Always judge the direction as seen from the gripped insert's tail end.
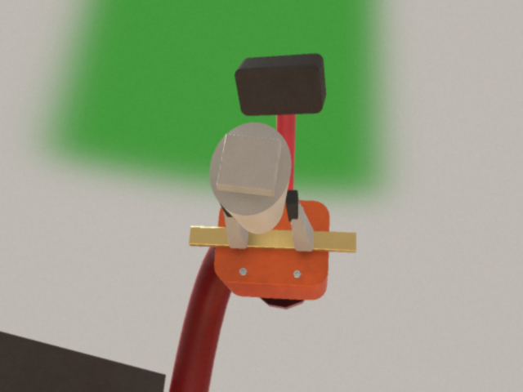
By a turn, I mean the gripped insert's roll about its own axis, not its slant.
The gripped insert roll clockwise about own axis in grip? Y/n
no
